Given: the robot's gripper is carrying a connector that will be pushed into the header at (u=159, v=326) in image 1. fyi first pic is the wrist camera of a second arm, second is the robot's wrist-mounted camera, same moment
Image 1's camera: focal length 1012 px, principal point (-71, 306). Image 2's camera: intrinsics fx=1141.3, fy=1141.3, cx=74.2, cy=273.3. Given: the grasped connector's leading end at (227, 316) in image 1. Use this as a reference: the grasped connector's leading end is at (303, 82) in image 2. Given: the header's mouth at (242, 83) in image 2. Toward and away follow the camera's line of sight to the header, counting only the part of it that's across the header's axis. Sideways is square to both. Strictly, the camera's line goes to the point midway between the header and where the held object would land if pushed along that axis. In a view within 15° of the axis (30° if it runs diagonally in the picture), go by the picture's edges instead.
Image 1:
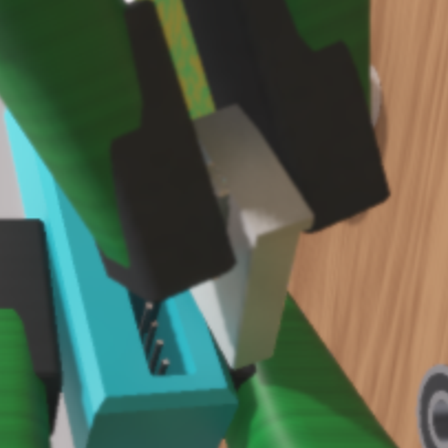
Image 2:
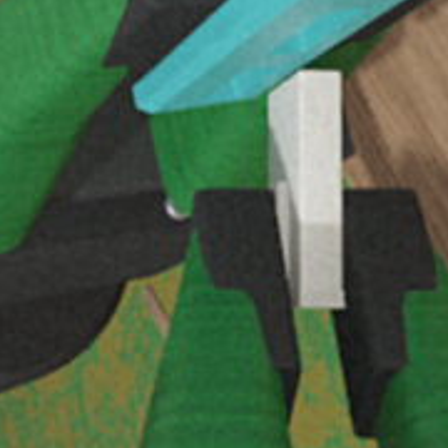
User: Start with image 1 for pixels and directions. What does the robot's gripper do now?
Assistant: Tilt the connector's rear end 7° to the right and 10° further from the camera, pivoting on its tip. Roll it 10° clockwise, as seen from its rear end. Shift the connector 7.5 mm to the left and 4.3 mm nearer to the camera. Then slide it straight in.

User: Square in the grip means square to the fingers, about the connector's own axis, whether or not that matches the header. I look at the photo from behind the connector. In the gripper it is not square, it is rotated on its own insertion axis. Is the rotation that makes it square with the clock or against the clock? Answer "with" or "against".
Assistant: against
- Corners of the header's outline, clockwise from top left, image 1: (124, 281), (167, 278), (197, 373), (150, 377)
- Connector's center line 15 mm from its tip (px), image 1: (236, 248)
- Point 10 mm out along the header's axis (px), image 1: (175, 275)
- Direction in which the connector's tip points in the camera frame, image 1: [0.17, 0.53, 0.83]
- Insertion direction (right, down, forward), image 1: [-0.01, 0.62, 0.79]
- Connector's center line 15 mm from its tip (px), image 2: (303, 195)
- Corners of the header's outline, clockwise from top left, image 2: (200, 102), (245, 69), (287, 63), (239, 96)
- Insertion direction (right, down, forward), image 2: [-0.20, -0.98, 0.07]
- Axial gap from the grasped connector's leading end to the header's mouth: 0.9 mm
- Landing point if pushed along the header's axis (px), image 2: (301, 75)
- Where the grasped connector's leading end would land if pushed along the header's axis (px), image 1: (225, 320)

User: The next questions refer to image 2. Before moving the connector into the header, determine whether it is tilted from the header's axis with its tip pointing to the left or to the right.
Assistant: Right
